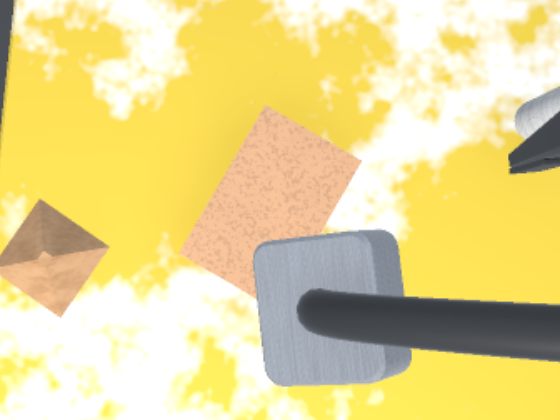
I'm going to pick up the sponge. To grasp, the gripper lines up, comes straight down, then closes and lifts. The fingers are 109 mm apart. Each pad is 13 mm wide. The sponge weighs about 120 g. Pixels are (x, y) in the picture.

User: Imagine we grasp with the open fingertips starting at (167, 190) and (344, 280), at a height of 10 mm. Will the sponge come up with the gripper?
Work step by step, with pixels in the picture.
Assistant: Way in: clear.
The fingers overlap it by 16 mm from their tips.
Width at the pads: 60 mm
Once gripped, the pads press on it head-on.
Weight: about 120 g
Center of mass: (268, 208), 17 mm horizontally from the middle of where it's gripped
The pads can hold that.
Answer: Yes.
